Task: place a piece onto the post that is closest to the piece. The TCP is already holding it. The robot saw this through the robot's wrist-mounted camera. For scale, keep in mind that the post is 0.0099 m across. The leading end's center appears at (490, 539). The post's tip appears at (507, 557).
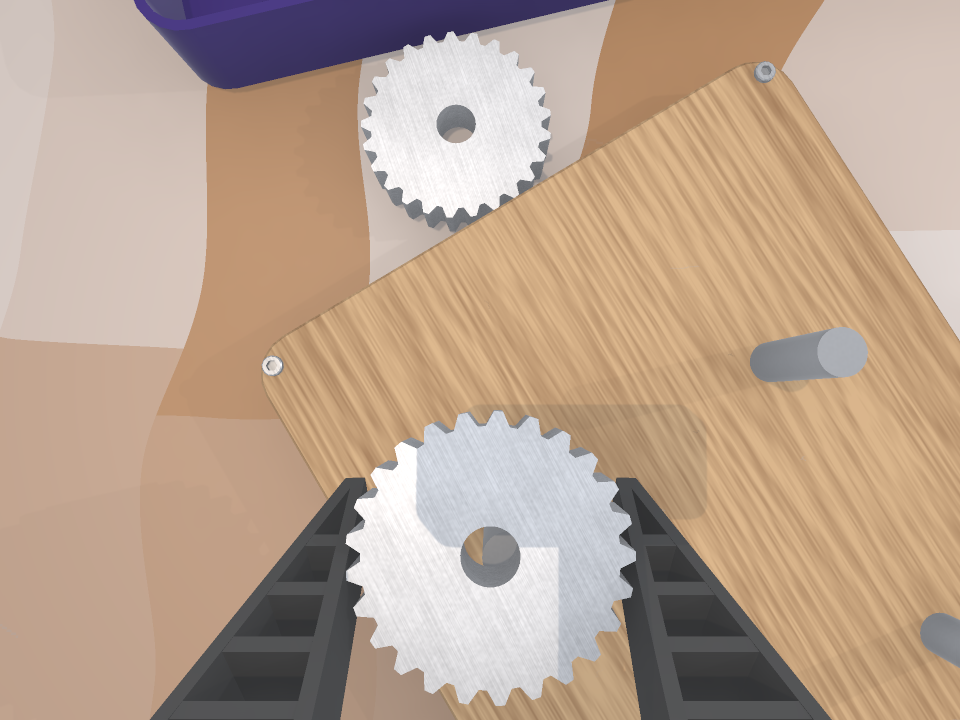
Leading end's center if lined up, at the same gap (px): (508, 561)
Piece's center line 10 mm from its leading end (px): (490, 551)

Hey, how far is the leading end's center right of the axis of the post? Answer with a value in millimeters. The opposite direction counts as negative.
-3

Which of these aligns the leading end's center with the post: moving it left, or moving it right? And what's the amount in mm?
Right, 3 mm
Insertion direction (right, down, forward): [0.00, 0.06, 1.00]
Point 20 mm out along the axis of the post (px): (510, 586)
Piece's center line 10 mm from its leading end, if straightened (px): (490, 551)

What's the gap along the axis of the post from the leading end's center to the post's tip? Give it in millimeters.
Can't tell exactly from nearly end-on: probably 0 to 10 mm. A side view would help.
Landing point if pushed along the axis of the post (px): (490, 536)

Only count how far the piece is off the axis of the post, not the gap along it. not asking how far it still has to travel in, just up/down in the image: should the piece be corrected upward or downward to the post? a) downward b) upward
a

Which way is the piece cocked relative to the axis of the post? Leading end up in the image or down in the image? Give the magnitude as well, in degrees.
0°
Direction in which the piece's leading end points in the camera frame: [0.00, 0.06, 1.00]
